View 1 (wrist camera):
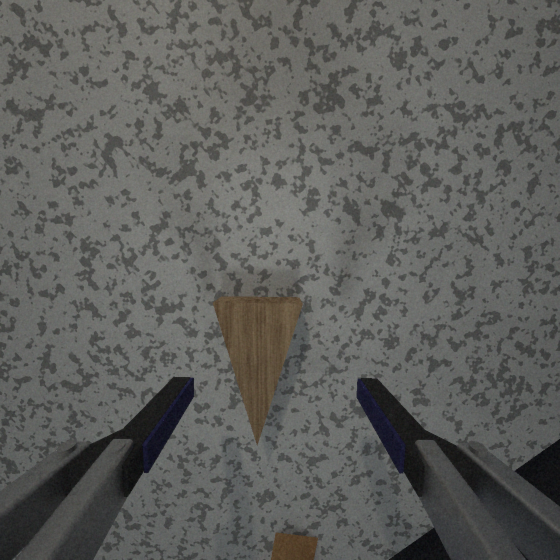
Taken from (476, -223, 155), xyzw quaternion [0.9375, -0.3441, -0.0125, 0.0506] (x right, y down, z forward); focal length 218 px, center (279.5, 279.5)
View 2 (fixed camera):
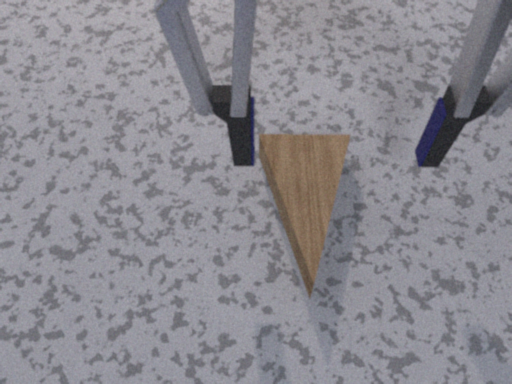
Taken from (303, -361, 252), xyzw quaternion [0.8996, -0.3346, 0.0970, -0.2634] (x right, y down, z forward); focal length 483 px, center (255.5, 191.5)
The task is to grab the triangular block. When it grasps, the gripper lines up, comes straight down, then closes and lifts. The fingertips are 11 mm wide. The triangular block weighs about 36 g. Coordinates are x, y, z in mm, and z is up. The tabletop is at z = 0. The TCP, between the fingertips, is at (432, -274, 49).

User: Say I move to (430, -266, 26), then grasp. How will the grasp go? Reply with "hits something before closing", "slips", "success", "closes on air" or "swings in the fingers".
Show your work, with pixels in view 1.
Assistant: Open fingertips: (196, 357) and (333, 358)
Their height above the table: 26 mm
Way in: clear.
Between the pads: nothing. They close 4 mm short of it.
Answer: closes on air

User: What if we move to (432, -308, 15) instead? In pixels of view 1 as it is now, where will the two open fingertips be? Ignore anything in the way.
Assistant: (246, 392) and (368, 393)

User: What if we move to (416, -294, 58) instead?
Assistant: (190, 447) and (361, 447)

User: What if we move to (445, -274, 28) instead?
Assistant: (223, 353) and (361, 354)
